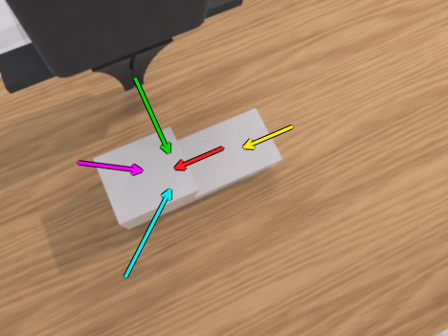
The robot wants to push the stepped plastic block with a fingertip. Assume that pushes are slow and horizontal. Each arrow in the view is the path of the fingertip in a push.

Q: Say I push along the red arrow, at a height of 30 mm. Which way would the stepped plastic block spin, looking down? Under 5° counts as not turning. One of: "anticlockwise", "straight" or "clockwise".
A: straight
